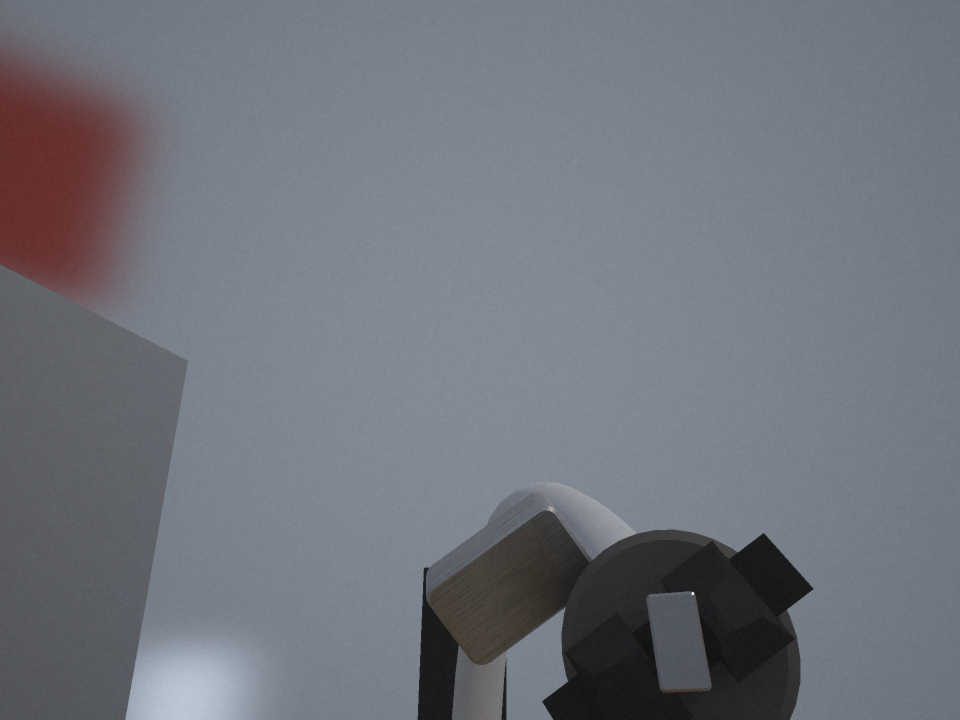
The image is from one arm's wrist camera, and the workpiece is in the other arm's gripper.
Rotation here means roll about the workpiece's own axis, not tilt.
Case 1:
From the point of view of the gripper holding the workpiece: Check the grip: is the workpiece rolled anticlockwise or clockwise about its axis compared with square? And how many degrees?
Anticlockwise, 31°
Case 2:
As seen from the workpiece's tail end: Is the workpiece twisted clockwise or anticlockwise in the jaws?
Anticlockwise
